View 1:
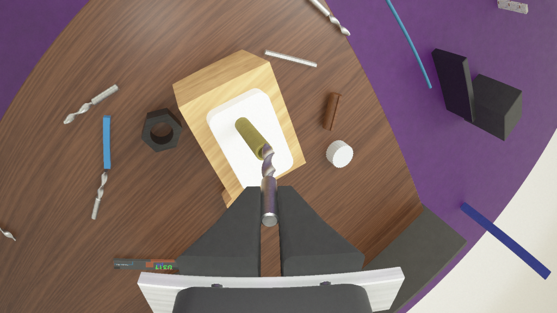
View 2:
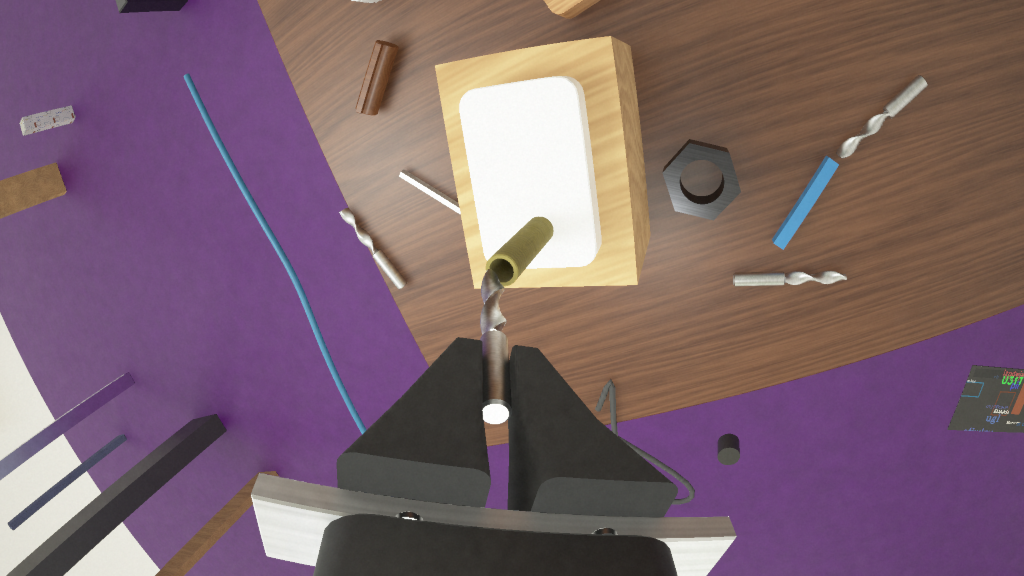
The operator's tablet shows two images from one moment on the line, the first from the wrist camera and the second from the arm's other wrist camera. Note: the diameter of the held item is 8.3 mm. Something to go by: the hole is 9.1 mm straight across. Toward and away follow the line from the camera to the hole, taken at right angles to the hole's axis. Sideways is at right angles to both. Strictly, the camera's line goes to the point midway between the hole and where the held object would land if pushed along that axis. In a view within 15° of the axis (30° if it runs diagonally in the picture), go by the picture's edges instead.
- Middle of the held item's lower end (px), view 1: (268, 148)
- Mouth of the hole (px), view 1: (264, 152)
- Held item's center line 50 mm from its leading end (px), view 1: (269, 193)
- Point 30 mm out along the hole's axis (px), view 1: (283, 175)
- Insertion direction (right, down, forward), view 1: [-0.39, -0.45, 0.80]
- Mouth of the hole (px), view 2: (501, 270)
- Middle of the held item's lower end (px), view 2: (492, 278)
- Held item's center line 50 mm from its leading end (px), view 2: (494, 362)
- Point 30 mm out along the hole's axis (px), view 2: (468, 305)
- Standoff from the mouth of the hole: 1.1 mm
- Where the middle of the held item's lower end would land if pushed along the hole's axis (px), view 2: (494, 277)
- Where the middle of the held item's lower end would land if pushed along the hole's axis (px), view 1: (267, 147)

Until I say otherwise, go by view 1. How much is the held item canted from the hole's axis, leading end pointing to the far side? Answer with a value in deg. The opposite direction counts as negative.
+13

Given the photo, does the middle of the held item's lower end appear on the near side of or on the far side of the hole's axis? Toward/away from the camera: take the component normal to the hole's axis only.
Near side

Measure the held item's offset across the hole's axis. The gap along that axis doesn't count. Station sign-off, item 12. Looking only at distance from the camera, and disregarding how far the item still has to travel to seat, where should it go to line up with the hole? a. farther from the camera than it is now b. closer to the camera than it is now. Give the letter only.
a

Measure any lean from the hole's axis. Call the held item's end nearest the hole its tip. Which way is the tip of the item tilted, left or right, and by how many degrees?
Right, 17 degrees

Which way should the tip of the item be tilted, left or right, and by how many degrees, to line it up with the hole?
Left, 17 degrees
